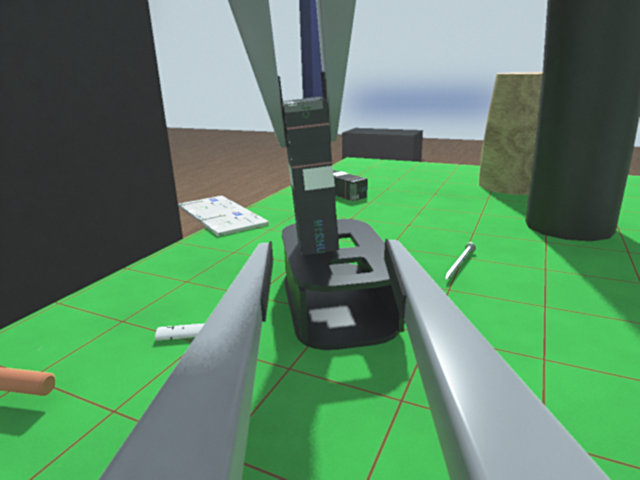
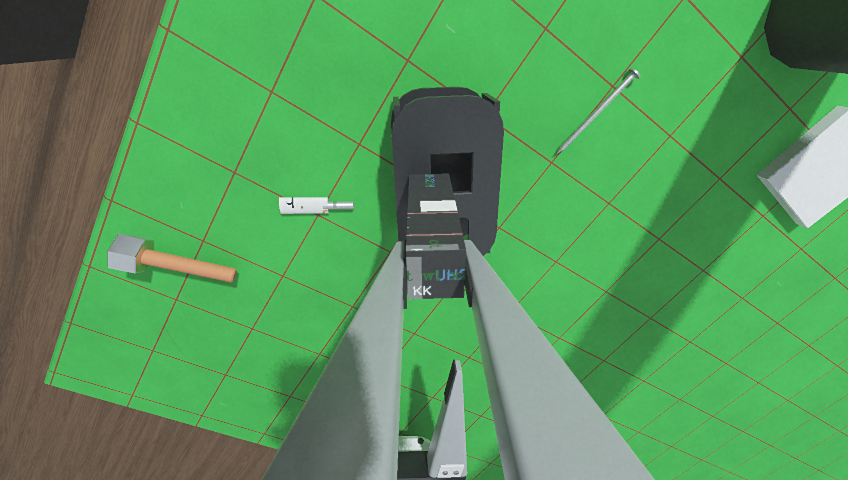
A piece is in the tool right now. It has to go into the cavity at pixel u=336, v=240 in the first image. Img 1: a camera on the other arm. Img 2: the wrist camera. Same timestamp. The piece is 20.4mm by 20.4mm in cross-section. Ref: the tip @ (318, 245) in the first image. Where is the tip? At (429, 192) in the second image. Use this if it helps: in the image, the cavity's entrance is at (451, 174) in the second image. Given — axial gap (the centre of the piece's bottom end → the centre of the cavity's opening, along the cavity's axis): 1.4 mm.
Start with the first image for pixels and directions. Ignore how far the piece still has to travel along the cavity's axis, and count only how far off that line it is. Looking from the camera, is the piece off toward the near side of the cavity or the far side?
Near side

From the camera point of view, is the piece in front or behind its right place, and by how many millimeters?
In front, 10.7 mm

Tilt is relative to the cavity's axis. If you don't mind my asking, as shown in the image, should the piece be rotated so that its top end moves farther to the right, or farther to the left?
Its top end should move 4° farther to the right.

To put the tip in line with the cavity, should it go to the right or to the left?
Right

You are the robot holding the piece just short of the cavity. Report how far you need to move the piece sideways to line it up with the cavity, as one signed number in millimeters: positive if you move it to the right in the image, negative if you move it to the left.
+10.3 mm

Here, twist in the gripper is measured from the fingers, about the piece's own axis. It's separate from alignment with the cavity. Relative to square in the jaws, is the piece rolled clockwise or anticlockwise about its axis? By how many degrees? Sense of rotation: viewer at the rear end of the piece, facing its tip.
0 deg
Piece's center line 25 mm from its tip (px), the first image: (313, 202)
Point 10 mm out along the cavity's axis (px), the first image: (335, 224)
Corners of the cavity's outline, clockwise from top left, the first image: (314, 235), (349, 232), (358, 245), (320, 249)
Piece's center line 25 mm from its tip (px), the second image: (430, 212)
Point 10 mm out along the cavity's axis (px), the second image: (454, 181)
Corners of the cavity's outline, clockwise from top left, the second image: (430, 155), (472, 153), (471, 192), (431, 194)
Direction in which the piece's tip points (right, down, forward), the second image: [-0.02, -0.48, 0.88]
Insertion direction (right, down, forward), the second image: [-0.09, -0.47, 0.88]
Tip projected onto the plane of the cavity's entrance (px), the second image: (429, 191)
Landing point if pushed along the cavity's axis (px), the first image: (318, 248)
